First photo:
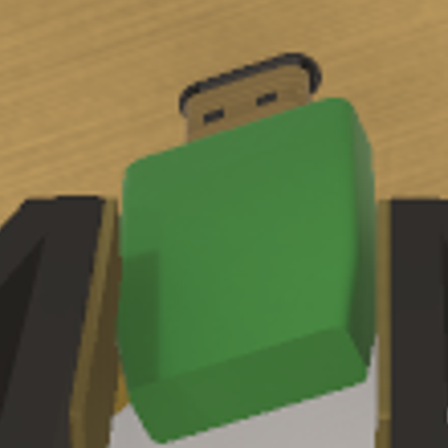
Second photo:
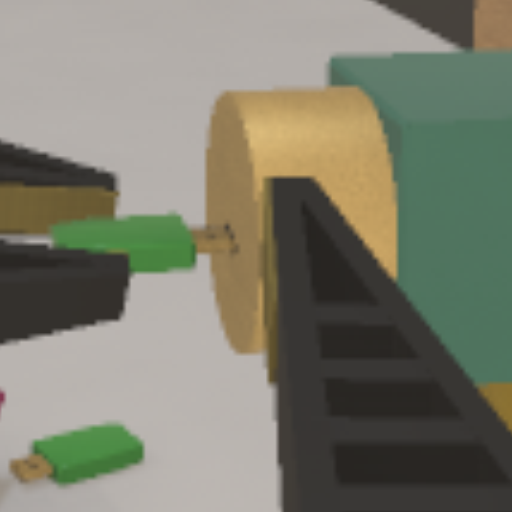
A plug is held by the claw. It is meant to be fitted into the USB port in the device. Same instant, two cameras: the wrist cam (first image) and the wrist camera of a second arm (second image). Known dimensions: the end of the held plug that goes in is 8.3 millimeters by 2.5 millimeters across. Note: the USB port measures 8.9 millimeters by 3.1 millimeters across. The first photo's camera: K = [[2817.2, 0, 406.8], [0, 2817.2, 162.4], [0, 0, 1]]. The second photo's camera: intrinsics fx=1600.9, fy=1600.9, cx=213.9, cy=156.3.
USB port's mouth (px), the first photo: (249, 90)
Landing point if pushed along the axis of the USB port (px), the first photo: (247, 91)
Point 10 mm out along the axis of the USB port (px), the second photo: (170, 242)
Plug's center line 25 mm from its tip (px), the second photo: (78, 247)
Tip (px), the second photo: (228, 238)
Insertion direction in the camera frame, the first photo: [-0.05, -0.59, 0.81]
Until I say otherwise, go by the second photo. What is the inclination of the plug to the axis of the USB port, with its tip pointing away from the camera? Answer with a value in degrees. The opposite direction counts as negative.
0
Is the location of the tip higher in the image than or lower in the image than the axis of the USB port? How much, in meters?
Higher, 0.0001 m
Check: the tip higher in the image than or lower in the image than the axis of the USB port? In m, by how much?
Higher, 0.0001 m
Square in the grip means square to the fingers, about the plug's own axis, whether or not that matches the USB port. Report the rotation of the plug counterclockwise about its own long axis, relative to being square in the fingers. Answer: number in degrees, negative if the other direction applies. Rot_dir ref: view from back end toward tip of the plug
20
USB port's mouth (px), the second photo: (229, 238)
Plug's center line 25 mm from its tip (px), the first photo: (247, 342)
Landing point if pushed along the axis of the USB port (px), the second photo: (229, 238)
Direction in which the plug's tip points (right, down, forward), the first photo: [-0.05, -0.59, 0.81]
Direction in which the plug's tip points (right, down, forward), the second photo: [0.98, -0.05, 0.19]
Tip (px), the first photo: (247, 92)
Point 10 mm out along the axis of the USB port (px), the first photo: (250, 183)
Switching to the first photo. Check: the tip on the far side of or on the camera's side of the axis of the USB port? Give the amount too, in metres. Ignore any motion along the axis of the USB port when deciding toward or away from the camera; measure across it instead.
0.0000 m
